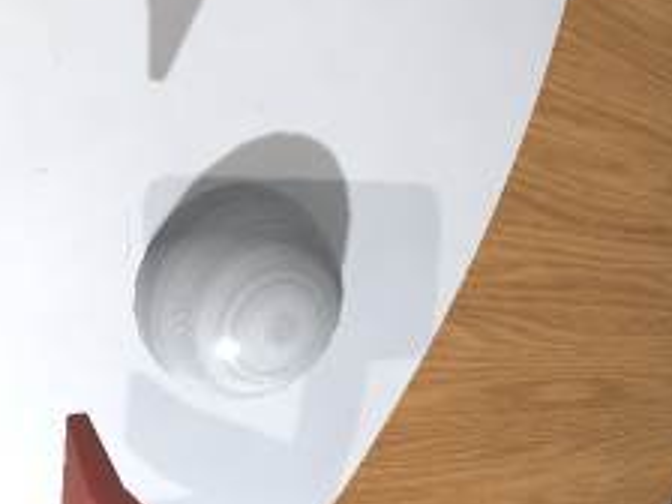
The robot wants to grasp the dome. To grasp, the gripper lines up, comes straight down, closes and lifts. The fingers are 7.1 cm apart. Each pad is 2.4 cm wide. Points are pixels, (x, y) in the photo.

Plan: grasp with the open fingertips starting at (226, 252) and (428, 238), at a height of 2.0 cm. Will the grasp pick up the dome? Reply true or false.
false
